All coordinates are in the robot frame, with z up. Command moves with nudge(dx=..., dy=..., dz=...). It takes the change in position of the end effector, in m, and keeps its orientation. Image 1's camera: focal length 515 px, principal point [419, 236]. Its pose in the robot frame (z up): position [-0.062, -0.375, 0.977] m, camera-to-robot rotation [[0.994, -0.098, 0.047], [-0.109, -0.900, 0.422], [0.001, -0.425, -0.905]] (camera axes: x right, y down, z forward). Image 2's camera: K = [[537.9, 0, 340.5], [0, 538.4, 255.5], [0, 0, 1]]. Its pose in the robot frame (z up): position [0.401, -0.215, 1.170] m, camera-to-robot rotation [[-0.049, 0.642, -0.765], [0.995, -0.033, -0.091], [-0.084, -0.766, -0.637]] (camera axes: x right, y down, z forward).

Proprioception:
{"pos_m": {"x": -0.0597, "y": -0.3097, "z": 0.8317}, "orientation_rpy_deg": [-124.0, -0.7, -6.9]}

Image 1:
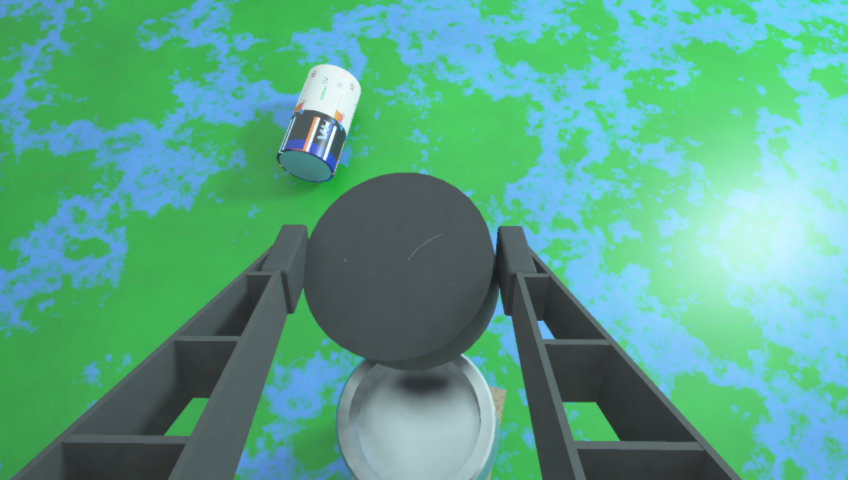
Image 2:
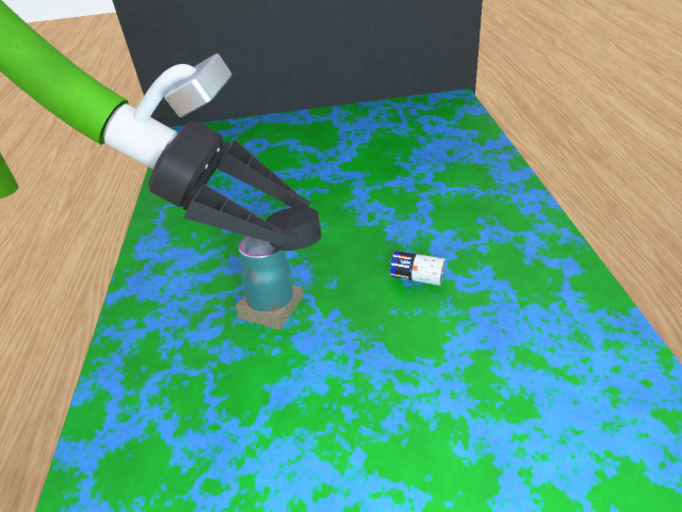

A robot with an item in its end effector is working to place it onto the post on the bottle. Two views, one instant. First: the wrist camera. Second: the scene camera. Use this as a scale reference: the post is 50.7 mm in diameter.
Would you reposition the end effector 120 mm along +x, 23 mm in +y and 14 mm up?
nudge(dx=0.1200, dy=0.0230, dz=0.0140)
